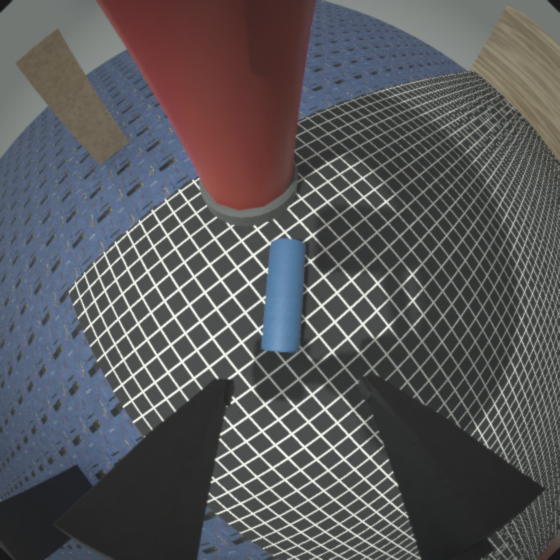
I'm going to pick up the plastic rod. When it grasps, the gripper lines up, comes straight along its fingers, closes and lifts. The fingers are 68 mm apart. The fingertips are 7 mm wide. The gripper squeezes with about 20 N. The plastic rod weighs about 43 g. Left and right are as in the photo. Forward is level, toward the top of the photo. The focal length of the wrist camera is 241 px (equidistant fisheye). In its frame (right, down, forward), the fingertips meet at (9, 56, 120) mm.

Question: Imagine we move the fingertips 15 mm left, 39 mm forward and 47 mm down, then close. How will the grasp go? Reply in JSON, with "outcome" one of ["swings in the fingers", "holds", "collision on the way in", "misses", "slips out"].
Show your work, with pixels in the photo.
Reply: Open fingertips: (226, 318) and (317, 318)
Their height above the table: 14 mm
Way in: clear.
The fingers overlap it by 17 mm from their tips.
Width at the pads: 28 mm
Once gripped, the pads press on it about 10° from head-on.
Weight: about 43 g
Center of mass: (284, 296)
The pads can hold that.
Answer: {"outcome": "holds"}

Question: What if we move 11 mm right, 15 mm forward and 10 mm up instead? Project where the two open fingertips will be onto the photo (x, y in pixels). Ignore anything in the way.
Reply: (251, 359) and (383, 354)

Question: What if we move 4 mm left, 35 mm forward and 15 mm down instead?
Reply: (232, 322) and (344, 321)
